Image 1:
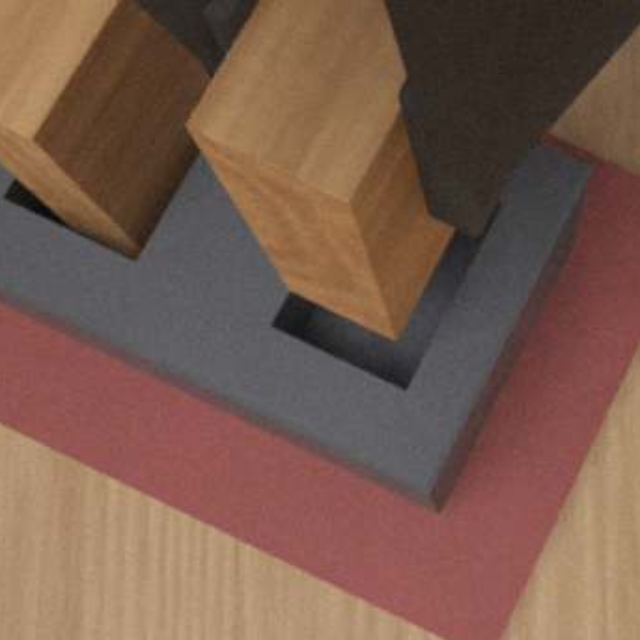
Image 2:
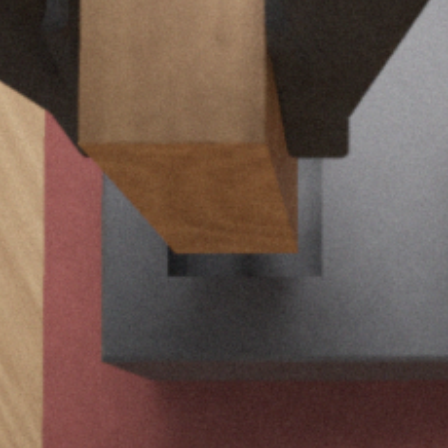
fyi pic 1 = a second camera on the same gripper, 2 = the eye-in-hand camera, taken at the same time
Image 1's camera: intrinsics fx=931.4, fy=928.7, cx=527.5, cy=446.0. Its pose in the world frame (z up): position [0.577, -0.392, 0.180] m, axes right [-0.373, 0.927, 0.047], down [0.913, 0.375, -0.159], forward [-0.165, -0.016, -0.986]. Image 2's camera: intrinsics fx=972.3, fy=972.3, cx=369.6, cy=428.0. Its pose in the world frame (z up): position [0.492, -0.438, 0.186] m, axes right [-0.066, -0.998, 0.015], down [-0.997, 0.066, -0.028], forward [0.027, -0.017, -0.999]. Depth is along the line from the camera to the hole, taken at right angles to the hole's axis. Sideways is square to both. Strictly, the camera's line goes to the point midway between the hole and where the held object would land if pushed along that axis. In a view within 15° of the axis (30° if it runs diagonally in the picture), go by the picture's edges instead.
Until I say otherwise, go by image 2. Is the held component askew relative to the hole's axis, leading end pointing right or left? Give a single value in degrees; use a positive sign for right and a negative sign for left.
0

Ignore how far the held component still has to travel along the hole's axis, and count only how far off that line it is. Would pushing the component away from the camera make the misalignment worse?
No

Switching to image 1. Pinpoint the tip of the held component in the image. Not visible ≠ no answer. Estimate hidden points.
(387, 233)

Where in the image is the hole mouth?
(388, 263)

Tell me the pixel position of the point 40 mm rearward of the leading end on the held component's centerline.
(346, 80)

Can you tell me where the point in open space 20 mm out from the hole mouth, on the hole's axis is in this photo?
(373, 209)

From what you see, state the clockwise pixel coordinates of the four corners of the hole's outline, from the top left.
(372, 141), (503, 203), (406, 391), (270, 326)

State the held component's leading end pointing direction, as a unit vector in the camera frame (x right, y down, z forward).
[-0.05, 0.16, 0.99]

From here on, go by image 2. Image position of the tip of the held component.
(236, 154)

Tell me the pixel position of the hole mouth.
(245, 164)

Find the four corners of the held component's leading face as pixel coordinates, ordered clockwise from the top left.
(176, 55), (297, 56), (297, 253), (175, 253)

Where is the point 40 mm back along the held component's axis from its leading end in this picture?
(185, 25)

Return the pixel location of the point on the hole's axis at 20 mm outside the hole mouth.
(227, 116)

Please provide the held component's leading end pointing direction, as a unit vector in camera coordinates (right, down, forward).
[-0.01, 0.03, 1.00]

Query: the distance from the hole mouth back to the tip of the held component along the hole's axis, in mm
9.0 mm

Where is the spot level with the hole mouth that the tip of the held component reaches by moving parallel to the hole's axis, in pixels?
(244, 173)

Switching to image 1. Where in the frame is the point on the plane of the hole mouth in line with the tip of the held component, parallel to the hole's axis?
(393, 256)
